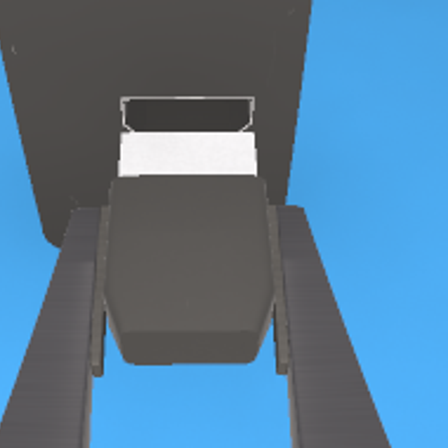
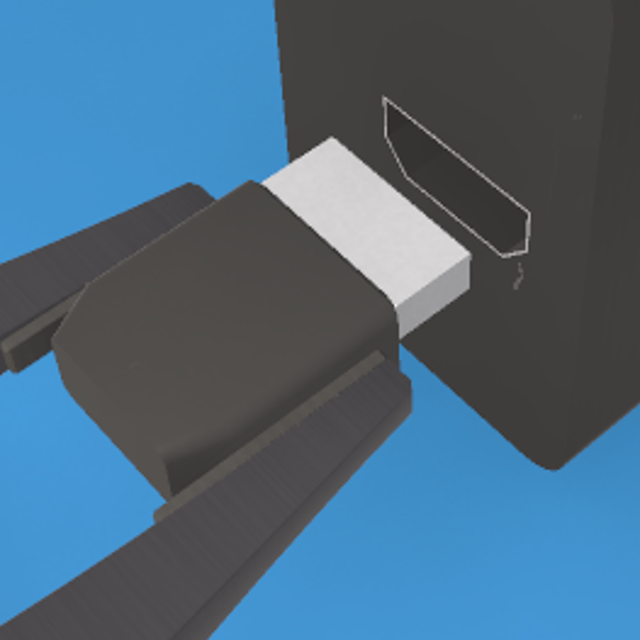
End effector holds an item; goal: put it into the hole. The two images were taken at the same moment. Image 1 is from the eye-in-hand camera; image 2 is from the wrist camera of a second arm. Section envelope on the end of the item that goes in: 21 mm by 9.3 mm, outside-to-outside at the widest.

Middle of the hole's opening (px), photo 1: [187, 119]
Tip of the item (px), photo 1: [187, 150]
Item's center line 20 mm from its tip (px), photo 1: [188, 250]
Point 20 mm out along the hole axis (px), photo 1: [189, 210]
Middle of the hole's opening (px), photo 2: [454, 185]
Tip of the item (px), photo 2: [401, 221]
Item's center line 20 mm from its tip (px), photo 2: [249, 326]
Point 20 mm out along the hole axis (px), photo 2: [307, 287]
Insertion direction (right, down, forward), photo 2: [0.75, -0.51, 0.42]
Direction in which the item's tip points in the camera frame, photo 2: [0.76, -0.51, 0.41]
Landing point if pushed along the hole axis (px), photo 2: [454, 185]
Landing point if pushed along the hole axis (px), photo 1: [187, 119]
